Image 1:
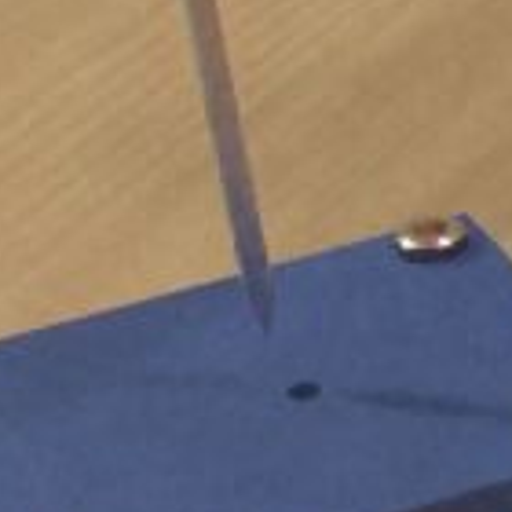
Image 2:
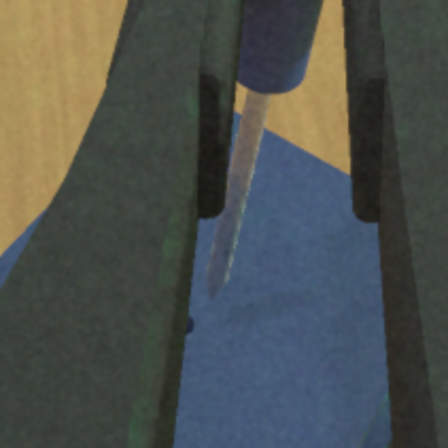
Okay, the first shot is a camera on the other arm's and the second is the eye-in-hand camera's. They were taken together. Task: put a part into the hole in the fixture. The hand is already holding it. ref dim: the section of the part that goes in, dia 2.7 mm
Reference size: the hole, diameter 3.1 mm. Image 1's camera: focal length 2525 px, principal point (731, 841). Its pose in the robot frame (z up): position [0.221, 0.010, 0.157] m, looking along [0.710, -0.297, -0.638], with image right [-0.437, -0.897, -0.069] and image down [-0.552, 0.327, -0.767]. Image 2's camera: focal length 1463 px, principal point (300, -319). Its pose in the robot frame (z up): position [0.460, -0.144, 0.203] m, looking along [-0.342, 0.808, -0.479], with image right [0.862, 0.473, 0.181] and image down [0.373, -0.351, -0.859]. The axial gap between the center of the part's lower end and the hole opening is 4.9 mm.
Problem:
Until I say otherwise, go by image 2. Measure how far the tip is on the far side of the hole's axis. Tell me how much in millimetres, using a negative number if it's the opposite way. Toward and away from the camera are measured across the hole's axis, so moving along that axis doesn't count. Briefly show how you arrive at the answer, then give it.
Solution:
Image 2: tip at (211, 298), hole at (181, 323)
Image 1: tip at (268, 334), hole at (304, 391)
Let g be the gap along the axis, d the offset away from image 2's camera, and s the offset to the right in image 2
s ≈ 2.8 mm
In image 2 it looks 3.4 mm out along the axis: 0.61 g + 0.8 d - 0.01 s = 3.4
In image 1 it looks 5.2 mm out along the axis: 0.88 g - 0.27 d + 0.39 s = 5.2
Solving: g = 4.8 mm, d = 0.6 mm
Answer: 0.6
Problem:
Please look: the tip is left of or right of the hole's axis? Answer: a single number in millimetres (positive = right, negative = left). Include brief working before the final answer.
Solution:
Tip at (211, 298), hole at (181, 323)
Gap along the axis ≈ 4.9 mm
Pushed straight in, it lands at (205, 325)
Its miss has a component of 23.2 px right
Scale that way ≈ 8.25 px/mm
Offset = 23.2 / 8.25 = 2.8 mm
Answer: 2.8
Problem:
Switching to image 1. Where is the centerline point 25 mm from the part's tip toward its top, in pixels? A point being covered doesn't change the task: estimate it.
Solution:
(210, 57)
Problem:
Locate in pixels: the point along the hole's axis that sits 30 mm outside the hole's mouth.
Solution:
(237, 60)
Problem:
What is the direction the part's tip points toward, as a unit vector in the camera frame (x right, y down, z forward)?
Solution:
[0.07, 0.77, 0.64]
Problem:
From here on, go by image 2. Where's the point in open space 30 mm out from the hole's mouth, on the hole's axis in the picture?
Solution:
(220, 149)
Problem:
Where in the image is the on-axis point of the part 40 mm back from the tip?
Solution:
(268, 52)
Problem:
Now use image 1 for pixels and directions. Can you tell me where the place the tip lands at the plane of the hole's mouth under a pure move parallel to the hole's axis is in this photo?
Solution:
(278, 384)
